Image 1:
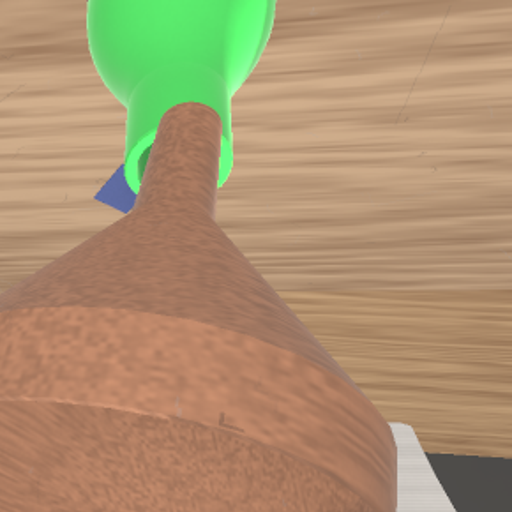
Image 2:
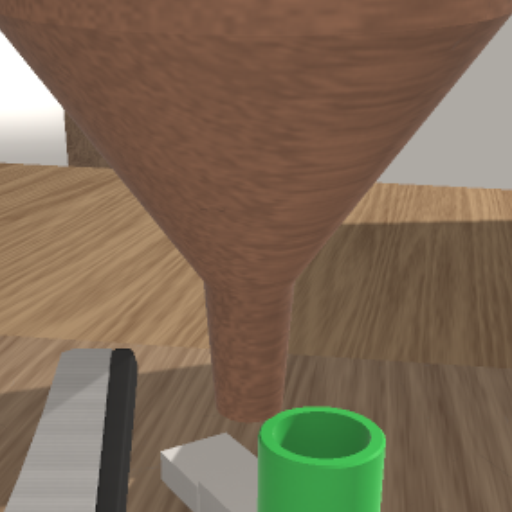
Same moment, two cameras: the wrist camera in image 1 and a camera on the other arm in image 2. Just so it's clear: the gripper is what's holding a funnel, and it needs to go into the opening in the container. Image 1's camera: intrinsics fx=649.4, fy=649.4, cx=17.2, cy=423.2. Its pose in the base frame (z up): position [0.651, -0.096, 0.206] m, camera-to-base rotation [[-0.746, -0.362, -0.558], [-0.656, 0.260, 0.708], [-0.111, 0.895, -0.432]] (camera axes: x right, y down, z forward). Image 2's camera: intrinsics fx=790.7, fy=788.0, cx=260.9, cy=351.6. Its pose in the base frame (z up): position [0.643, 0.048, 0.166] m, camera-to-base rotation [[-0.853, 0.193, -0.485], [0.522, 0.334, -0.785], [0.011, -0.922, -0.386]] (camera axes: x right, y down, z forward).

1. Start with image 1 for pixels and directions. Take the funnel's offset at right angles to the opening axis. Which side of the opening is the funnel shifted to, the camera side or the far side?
The camera side, 12 mm.
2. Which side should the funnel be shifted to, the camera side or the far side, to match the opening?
The far side, 12 mm.
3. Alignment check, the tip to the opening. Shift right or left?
left
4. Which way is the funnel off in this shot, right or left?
It's off to the right.
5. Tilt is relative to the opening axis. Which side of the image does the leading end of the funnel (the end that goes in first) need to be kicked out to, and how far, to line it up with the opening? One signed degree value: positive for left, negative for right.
8°
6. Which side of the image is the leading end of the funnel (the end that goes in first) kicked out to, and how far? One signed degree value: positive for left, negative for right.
-8°
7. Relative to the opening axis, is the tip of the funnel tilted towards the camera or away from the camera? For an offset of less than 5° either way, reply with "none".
none
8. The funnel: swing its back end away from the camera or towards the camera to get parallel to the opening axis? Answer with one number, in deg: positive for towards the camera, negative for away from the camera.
0
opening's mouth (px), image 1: (177, 168)
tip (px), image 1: (189, 128)
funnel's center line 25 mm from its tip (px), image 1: (168, 242)
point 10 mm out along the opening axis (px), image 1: (177, 207)
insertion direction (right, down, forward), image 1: [0.11, -0.89, 0.43]
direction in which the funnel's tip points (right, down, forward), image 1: [0.24, -0.89, 0.39]
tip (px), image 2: (248, 403)
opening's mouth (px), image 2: (321, 433)
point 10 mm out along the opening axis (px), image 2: (324, 376)
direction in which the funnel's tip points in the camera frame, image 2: [-0.01, 0.86, 0.51]
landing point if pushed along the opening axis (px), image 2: (248, 423)
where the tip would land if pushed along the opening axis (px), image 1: (189, 113)
